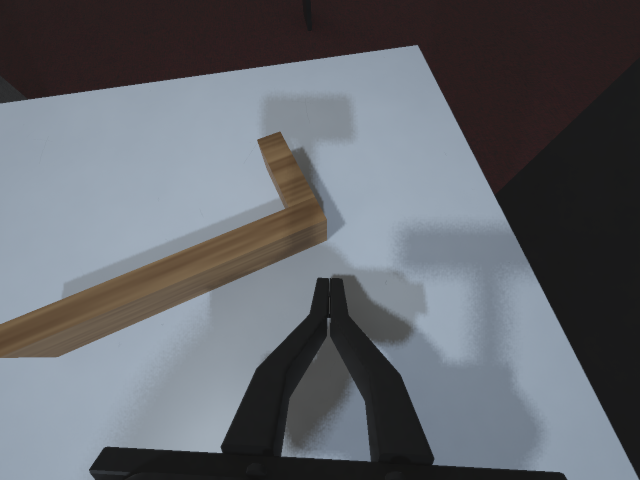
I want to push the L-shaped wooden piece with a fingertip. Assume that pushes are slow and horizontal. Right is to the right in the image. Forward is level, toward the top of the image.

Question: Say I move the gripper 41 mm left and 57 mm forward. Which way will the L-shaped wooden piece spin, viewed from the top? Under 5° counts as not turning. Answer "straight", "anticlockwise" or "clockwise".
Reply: anticlockwise

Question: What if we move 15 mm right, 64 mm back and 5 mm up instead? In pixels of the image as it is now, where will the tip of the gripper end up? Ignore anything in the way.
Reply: (365, 430)

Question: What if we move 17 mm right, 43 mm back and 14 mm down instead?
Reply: (362, 374)

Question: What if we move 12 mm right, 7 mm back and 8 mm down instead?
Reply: (349, 304)

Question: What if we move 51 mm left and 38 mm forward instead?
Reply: (246, 227)
